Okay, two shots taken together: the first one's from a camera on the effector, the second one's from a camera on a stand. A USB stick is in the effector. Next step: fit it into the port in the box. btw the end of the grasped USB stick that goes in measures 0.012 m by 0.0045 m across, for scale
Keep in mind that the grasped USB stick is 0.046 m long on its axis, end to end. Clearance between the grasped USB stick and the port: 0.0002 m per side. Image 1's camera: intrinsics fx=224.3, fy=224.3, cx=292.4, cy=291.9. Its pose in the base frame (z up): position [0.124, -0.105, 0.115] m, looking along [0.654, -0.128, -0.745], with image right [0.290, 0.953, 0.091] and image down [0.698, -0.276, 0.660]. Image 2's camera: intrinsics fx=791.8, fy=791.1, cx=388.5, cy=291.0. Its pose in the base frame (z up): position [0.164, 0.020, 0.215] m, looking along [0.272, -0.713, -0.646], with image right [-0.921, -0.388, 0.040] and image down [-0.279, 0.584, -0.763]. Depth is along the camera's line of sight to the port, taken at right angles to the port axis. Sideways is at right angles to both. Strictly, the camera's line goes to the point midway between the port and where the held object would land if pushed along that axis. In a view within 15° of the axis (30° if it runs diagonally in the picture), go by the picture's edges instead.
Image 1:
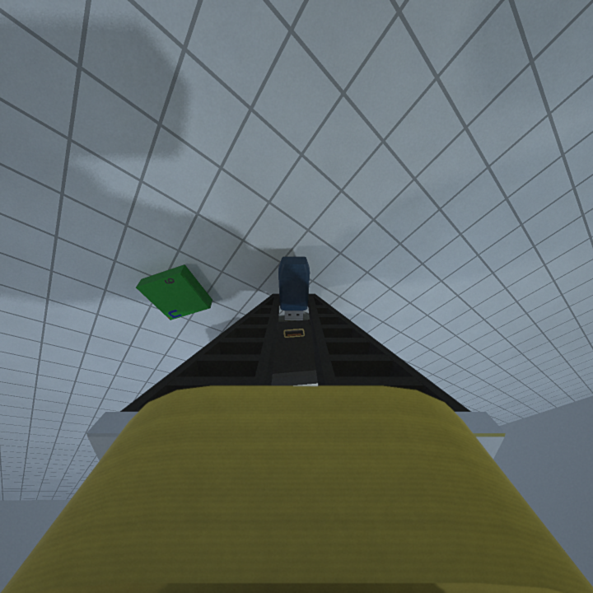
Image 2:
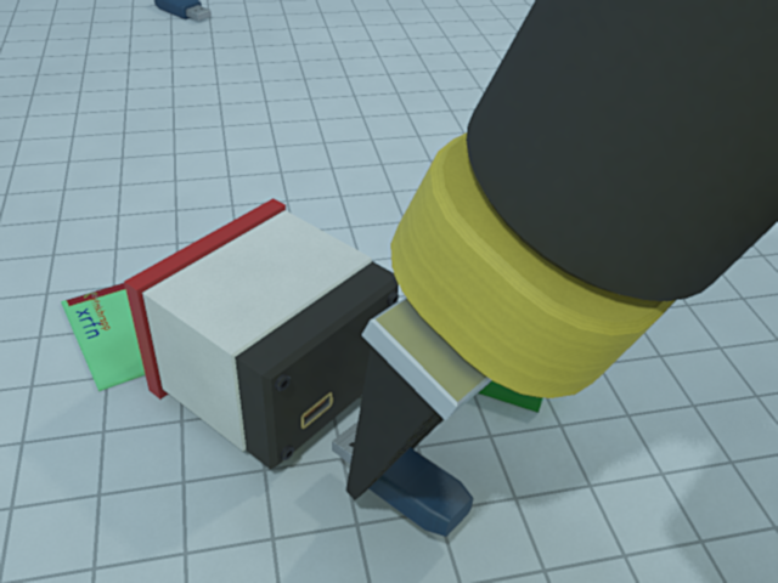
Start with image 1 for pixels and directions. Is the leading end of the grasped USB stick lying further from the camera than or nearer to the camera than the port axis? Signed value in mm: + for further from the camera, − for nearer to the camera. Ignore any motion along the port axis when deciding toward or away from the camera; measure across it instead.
3.0

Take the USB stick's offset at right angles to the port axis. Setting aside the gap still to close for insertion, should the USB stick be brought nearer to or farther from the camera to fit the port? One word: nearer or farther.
nearer

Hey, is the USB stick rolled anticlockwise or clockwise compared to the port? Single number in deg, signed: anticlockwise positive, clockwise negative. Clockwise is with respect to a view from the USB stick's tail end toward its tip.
-5

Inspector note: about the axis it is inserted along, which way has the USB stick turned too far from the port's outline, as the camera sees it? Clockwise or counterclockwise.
clockwise
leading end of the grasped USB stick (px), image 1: (293, 318)
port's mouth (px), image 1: (294, 333)
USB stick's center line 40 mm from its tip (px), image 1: (294, 269)
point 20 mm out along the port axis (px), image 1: (294, 313)
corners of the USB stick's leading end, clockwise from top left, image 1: (284, 315), (302, 315), (302, 320), (284, 320)
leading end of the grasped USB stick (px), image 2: (344, 435)
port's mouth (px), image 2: (317, 410)
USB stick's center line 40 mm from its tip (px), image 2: (444, 506)
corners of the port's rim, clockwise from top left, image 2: (303, 416), (330, 394), (330, 404), (303, 426)
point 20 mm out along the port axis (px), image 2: (363, 442)
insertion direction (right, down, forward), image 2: [-0.77, -0.44, 0.47]
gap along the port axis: 11.9 mm
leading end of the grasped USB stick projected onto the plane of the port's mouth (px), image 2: (317, 416)
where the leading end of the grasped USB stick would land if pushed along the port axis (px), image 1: (293, 329)
